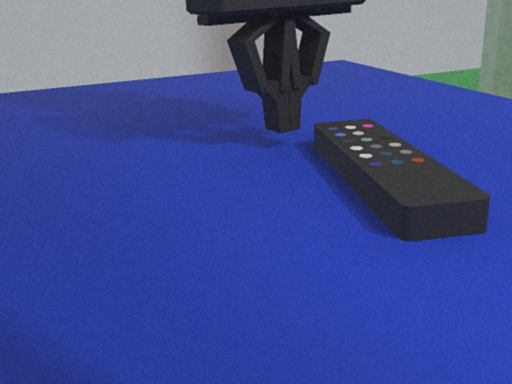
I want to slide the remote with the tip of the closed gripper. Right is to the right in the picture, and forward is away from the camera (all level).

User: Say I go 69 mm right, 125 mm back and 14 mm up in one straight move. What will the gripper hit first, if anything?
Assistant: The remote
